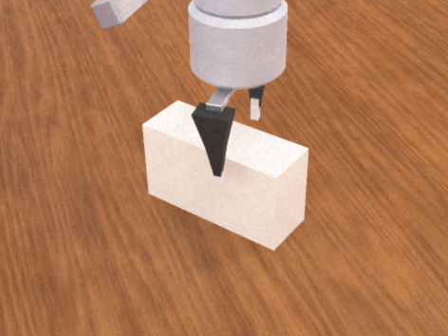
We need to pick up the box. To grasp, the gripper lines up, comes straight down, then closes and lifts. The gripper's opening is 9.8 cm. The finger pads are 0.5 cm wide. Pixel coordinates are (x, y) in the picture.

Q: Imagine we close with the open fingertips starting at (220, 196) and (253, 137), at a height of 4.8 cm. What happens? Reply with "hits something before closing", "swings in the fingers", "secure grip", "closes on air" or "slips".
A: secure grip
